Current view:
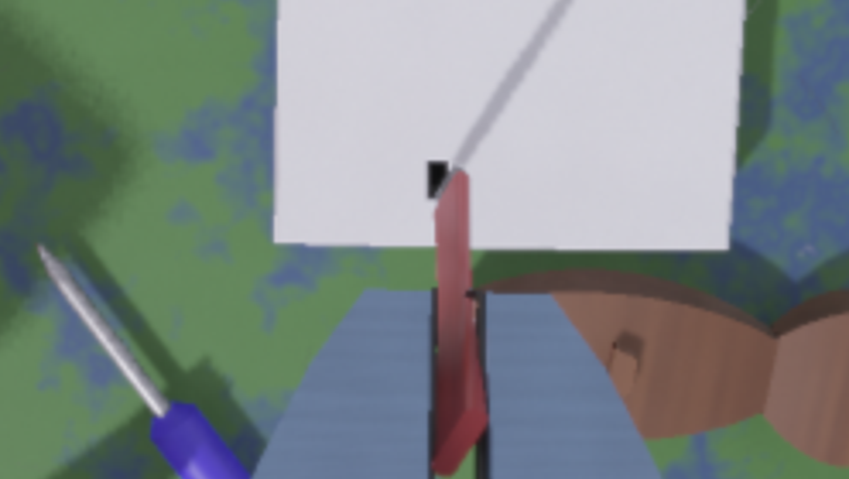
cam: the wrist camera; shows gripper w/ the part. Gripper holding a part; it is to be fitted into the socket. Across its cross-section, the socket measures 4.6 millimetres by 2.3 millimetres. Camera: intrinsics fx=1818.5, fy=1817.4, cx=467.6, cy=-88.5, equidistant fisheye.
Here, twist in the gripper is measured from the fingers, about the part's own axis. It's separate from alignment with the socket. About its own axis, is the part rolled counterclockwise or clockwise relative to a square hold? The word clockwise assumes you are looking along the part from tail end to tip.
Clockwise

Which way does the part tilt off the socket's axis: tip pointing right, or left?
Right

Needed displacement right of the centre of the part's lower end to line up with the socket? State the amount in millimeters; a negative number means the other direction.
-1.6

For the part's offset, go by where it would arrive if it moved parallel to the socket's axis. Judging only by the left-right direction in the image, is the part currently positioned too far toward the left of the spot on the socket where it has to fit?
No

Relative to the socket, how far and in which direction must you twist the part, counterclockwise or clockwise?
Twist it 28° counterclockwise.

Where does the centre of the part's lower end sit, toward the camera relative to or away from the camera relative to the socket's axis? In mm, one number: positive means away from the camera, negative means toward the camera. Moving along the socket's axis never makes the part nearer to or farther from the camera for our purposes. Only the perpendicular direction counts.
-0.6
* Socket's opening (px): [437, 180]
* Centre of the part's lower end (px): [451, 181]
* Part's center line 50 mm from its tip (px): [455, 324]
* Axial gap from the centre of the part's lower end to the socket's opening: 3.8 mm
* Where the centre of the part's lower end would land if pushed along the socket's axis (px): [449, 173]
